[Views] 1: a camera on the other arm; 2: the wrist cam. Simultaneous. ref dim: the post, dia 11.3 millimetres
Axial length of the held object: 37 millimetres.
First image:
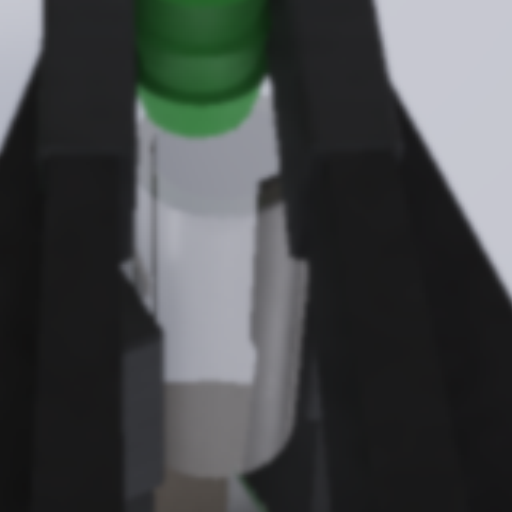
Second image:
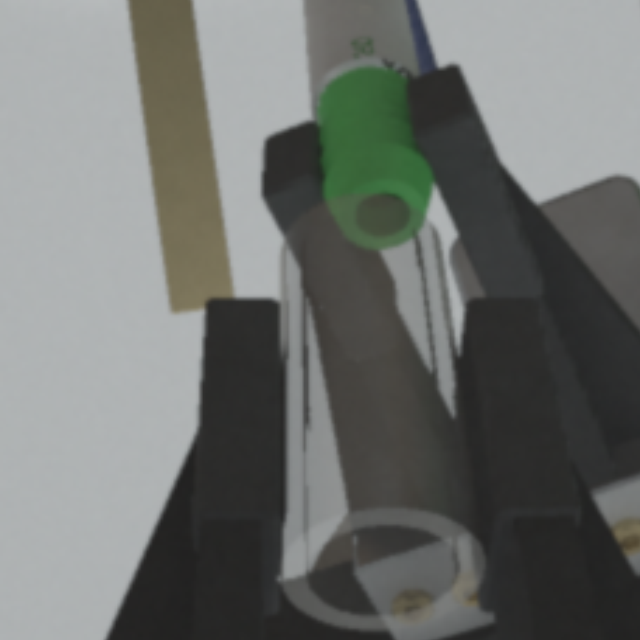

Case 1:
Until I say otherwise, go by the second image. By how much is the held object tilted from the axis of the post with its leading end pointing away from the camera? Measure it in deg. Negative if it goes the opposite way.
0
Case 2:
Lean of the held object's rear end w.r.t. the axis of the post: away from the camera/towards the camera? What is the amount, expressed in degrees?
0 degrees
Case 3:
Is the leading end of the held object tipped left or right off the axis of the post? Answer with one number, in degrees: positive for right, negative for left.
1
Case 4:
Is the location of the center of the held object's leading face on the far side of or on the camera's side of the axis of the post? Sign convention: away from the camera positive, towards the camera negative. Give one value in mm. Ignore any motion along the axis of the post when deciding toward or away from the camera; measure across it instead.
-0.4
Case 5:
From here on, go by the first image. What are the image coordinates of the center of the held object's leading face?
(222, 148)
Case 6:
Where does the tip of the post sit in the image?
(197, 100)
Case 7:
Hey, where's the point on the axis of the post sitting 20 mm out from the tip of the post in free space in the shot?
(190, 269)
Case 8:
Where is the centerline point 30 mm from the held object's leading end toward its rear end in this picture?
(215, 369)
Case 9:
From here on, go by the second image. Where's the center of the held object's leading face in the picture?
(361, 256)
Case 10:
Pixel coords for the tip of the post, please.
(382, 215)
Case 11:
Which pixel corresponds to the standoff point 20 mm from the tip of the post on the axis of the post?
(400, 356)
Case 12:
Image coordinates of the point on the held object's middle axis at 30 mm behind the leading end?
(378, 499)
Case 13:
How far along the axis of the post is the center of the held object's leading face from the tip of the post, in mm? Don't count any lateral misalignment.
6.3 mm
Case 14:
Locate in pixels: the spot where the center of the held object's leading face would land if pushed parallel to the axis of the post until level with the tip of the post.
(357, 215)
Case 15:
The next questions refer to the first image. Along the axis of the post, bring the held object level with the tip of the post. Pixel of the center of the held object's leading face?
(225, 90)
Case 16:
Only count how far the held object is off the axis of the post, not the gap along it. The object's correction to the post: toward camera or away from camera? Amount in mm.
Toward camera, 1.3 mm.
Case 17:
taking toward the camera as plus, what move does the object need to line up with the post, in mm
+1.3 mm
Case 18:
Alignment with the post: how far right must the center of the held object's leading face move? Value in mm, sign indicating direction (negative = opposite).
-2.2
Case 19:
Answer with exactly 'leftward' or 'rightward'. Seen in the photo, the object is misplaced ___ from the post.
rightward
